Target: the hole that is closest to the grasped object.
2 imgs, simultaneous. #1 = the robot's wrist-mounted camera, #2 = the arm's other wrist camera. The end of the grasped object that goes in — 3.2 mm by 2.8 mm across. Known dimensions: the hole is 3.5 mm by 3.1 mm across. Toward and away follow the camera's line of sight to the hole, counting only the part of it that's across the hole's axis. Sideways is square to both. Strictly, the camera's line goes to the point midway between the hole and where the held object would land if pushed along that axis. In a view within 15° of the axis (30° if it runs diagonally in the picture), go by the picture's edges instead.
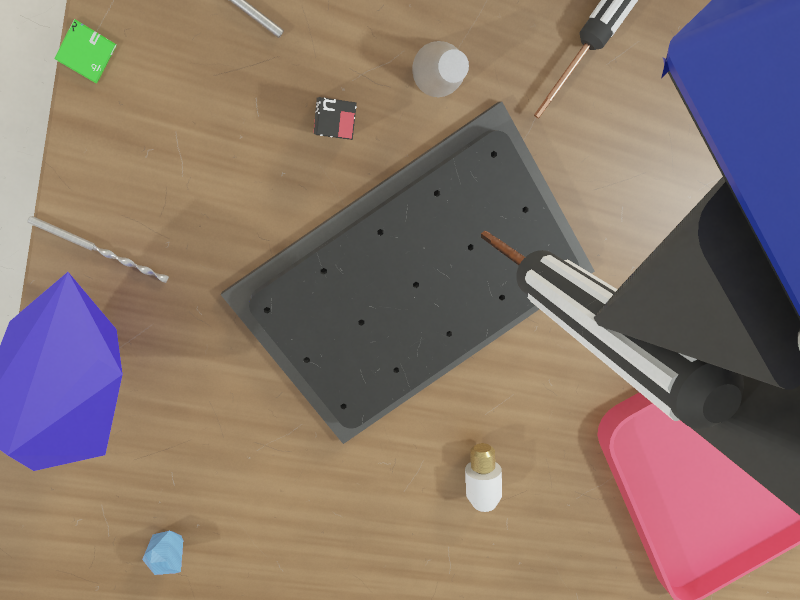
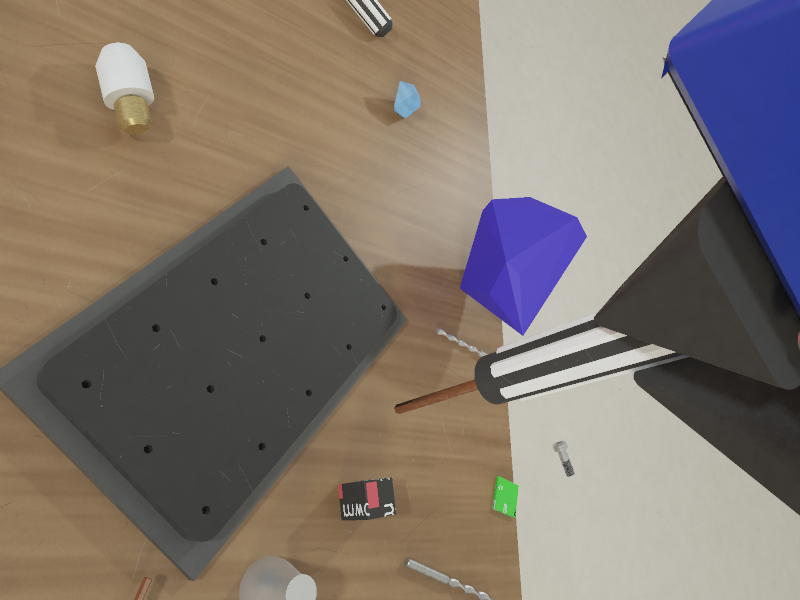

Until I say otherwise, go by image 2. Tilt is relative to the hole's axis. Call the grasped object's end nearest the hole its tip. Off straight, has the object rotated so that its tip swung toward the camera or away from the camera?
Away from the camera

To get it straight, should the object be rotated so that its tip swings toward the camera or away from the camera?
Toward the camera

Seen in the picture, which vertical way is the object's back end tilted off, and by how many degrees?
Up, 3°

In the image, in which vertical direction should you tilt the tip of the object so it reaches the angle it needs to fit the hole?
Up

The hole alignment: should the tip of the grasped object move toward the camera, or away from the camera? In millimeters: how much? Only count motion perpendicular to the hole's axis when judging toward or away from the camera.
toward, 4 mm

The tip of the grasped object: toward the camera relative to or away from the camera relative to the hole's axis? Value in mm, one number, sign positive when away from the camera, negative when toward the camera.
4

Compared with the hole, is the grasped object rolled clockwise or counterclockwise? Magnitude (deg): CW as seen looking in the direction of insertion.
Can't tell exactly from this view: probably between 15° clockwise and 19° counterclockwise. I'd look again from closer, or from another side.
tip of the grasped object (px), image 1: [484, 234]
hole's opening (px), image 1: [437, 193]
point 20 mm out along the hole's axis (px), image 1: [447, 199]
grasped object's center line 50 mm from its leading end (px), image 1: [548, 279]
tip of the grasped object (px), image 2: [397, 409]
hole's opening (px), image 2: [261, 446]
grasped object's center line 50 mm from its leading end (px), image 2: [508, 374]
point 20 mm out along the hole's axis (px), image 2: [285, 441]
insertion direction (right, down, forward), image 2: [-0.63, 0.28, 0.72]
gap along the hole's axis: 86 mm
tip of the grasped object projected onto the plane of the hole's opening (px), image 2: [270, 437]
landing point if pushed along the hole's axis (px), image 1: [428, 199]

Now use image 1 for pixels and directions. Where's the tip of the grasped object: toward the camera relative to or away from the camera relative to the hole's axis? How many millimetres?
toward, 2 mm
